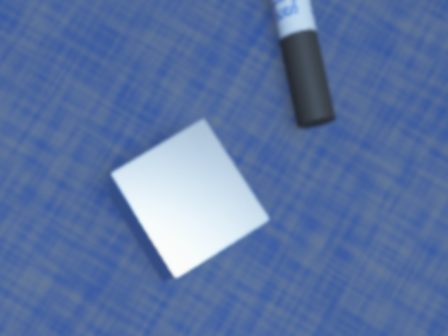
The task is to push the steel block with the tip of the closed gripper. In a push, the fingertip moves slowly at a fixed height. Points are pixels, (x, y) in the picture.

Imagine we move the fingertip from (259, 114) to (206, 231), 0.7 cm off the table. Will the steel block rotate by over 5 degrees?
Yes
